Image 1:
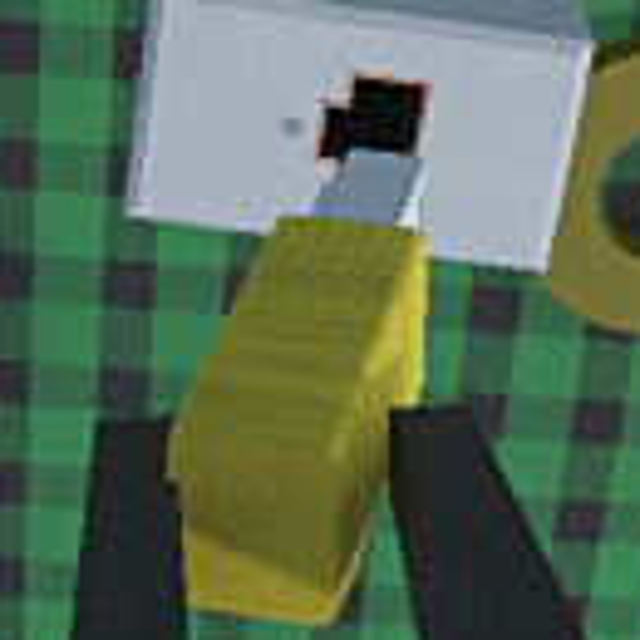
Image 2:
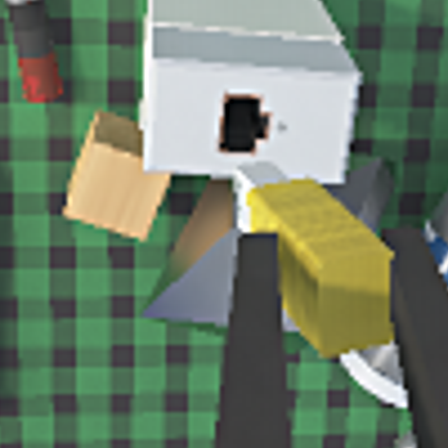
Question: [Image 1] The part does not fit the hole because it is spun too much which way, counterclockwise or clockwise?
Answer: counterclockwise

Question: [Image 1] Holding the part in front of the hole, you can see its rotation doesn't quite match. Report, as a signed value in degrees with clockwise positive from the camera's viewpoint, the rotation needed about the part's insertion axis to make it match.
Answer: +8.3 degrees

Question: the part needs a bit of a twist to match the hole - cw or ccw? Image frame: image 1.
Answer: cw

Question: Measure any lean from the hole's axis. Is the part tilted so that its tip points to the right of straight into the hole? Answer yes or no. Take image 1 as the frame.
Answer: yes

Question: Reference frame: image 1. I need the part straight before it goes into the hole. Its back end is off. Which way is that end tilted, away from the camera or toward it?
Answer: Away from the camera.

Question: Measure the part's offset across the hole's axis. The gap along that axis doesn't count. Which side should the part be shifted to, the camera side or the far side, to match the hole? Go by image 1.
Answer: The far side, 4 mm.

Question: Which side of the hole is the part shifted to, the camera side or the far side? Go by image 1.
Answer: The camera side, 4 mm.

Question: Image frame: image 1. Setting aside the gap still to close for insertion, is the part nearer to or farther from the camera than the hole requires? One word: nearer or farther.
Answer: nearer
